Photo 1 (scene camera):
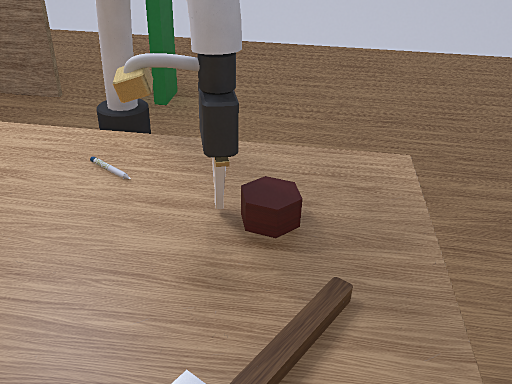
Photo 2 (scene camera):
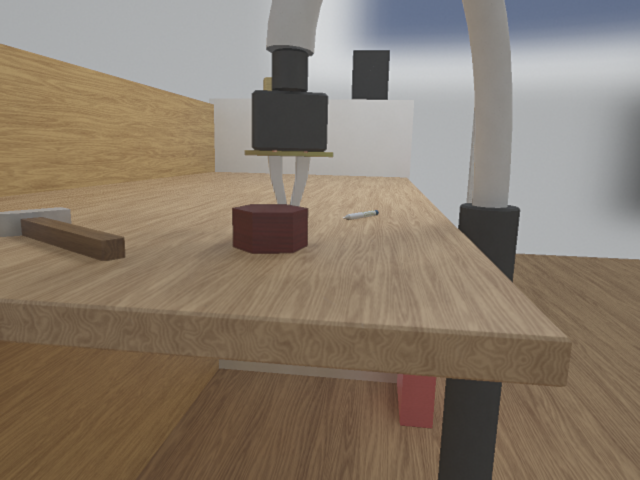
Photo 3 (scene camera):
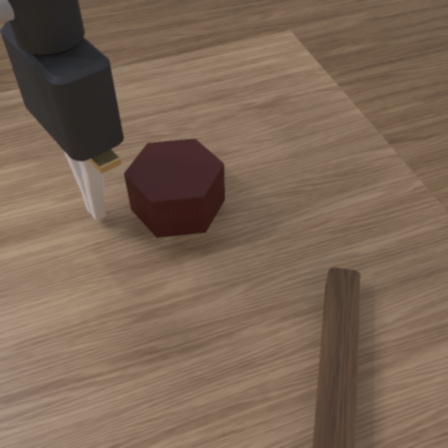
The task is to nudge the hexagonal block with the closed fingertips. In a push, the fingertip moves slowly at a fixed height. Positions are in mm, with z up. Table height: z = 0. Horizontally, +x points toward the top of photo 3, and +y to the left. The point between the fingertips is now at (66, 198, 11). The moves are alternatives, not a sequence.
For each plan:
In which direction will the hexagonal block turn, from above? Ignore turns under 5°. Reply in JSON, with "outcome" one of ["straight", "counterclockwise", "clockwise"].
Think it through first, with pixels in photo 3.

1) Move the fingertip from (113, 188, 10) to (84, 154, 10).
Center of mass: (176, 187)
Path: (117, 171) to (154, 196)
Looking along the push, its line passes 12 mm right of the center of mass.
Pushing on the right turns it counterclockwise.
Answer: {"outcome": "counterclockwise"}

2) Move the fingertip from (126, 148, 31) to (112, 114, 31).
Center of mass: (176, 187)
Path: (162, 142) to (203, 153)
Looking along the push, its line passes 34 mm left of the center of mass.
Pushing on the left turns it clockwise.
Answer: {"outcome": "clockwise"}

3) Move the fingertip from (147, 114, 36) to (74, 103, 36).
Center of mass: (176, 187)
Path: (203, 121) to (216, 180)
Looking along the push, its line passes 30 mm left of the center of mass.
Pushing on the left turns it clockwise.
Answer: {"outcome": "clockwise"}
